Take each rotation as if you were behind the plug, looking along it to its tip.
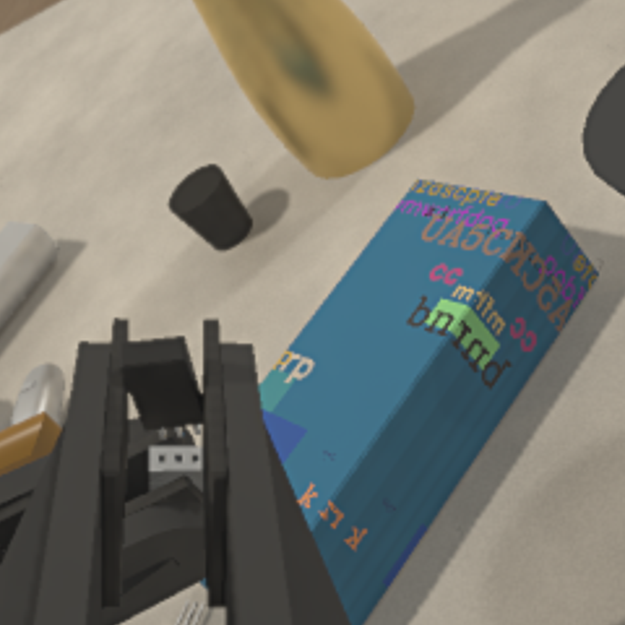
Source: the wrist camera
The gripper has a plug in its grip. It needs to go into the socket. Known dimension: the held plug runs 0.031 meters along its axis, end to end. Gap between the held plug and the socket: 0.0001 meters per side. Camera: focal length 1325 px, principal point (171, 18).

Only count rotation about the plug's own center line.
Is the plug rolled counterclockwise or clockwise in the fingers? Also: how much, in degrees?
Counterclockwise, 4°
